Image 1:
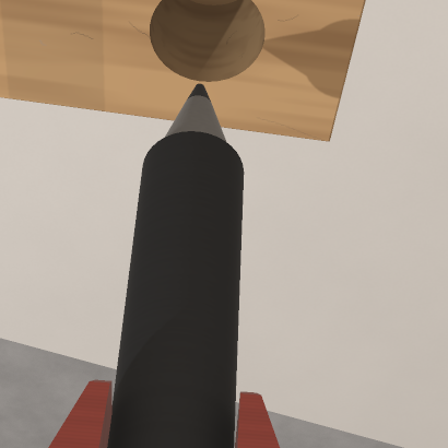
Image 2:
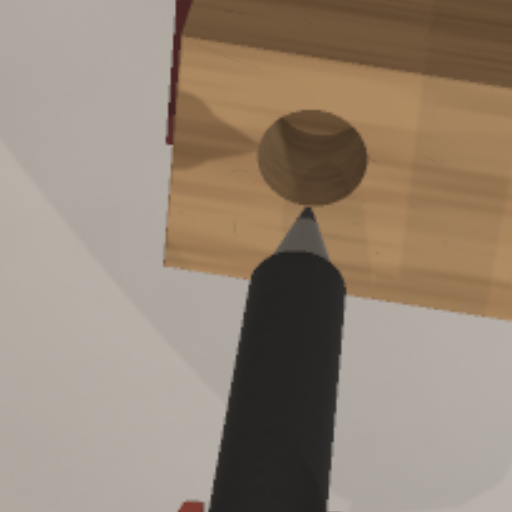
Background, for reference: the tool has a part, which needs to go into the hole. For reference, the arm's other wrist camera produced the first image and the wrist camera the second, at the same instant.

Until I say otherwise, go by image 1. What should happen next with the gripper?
It's lined up and straight, so push it straight in.
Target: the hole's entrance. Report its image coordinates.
[207, 33]
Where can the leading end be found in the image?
[199, 87]
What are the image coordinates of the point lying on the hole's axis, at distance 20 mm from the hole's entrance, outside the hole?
[201, 105]
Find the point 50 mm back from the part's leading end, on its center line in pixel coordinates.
[181, 316]
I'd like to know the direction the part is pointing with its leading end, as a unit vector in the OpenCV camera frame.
[0.07, -0.70, 0.71]
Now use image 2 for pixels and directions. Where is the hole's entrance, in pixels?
[312, 159]
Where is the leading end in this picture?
[308, 210]
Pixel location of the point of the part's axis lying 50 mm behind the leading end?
[279, 425]
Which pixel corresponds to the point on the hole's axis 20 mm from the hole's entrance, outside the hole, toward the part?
[303, 226]
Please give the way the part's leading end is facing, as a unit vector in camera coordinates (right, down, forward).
[0.10, -0.70, 0.71]
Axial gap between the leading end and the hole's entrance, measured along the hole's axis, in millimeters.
15.3 mm
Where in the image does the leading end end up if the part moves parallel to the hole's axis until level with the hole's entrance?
[314, 160]
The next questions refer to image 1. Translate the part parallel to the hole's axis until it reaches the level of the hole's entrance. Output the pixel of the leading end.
[204, 32]
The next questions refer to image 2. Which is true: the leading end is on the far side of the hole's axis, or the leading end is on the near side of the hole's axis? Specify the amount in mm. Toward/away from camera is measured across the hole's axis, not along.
0.0 mm
